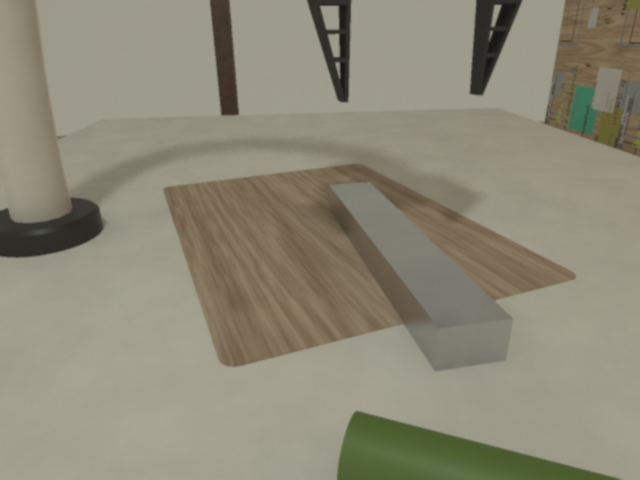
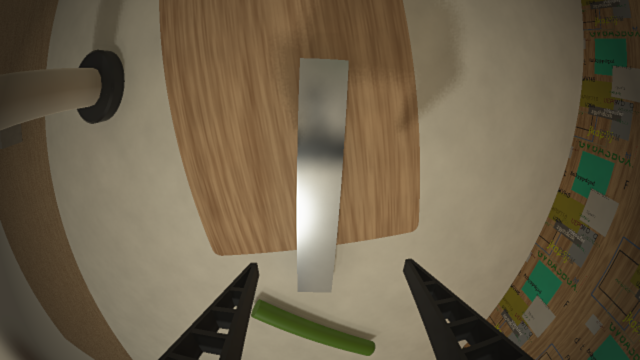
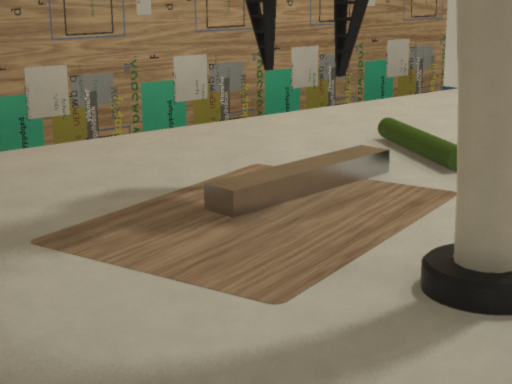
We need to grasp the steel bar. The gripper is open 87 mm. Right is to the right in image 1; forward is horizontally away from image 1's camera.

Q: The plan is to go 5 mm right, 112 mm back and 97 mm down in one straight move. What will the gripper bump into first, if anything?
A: Nothing
